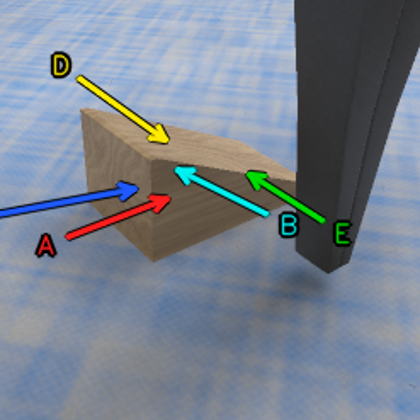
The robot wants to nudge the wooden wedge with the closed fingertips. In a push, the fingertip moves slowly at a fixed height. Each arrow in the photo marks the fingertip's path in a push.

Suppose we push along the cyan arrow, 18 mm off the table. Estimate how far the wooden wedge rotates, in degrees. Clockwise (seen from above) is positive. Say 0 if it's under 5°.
9
